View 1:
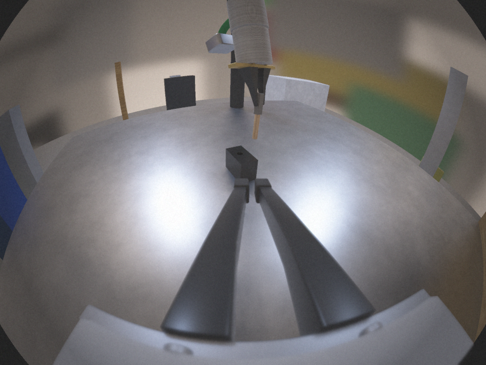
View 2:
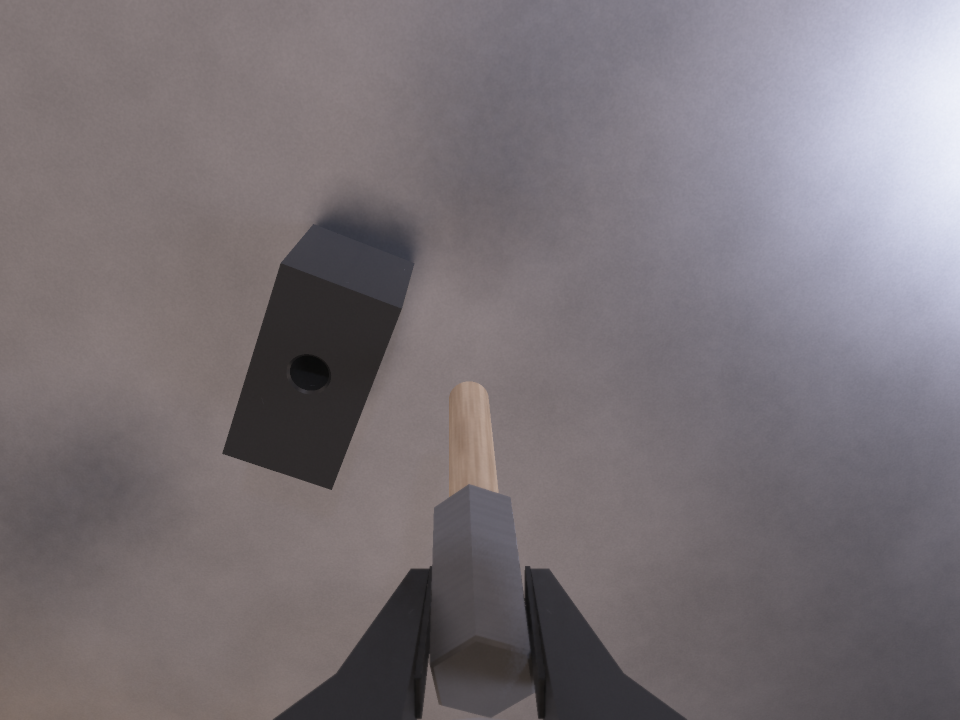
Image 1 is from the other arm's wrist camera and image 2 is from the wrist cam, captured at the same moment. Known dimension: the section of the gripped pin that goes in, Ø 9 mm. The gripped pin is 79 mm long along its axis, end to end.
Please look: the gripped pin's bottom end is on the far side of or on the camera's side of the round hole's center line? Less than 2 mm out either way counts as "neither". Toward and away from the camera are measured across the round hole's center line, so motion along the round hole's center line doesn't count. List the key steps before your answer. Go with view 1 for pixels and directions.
View 1: leading end at (254, 138), round hole at (239, 153)
View 2: leading end at (468, 398), round hole at (308, 374)
Let g be the gap along the axis, d the offset away from view 1's camera, and s the offset to the right in view 1
s ≈ 22.7 mm
In view 1 it looks 26.9 mm out along the axis: 0.88 g + 0.48 d - 0.02 s = 26.9
In view 2 it looks -10.3 mm out along the axis: 0.48 g - 0.79 d + 0.38 s = -10.3
Solving: g = 13.5 mm, d = 32.2 mm
Answer: far side

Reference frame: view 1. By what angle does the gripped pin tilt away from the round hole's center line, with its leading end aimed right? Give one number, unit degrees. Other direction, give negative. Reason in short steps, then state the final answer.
Leading end at (254, 138)
50 mm back along its center line: (257, 110)
If it were straight, that would be at (257, 110)
The difference has a component of 1.0 px right
At about 0.62 px/mm, that's 1.0 / 0.62 = 1.6 mm
Its tail end leans asin(1.6 / 50) = 2° that way, so its leading end points left
Answer: -2

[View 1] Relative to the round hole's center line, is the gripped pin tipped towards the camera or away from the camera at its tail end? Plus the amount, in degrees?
away, 1°

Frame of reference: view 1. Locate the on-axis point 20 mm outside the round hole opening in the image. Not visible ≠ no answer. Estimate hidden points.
(240, 142)

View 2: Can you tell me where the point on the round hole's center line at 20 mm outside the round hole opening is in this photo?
(289, 413)

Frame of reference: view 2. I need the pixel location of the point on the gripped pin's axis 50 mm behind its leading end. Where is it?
(476, 539)

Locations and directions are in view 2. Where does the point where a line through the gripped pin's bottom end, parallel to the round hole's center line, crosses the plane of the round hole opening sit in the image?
(469, 372)

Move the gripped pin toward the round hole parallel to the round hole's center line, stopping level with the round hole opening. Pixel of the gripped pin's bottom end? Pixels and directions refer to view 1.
(254, 145)

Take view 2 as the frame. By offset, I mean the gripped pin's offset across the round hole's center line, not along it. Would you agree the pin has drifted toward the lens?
Yes

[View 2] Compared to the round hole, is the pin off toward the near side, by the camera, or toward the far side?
Toward the near side, 11.4 mm.
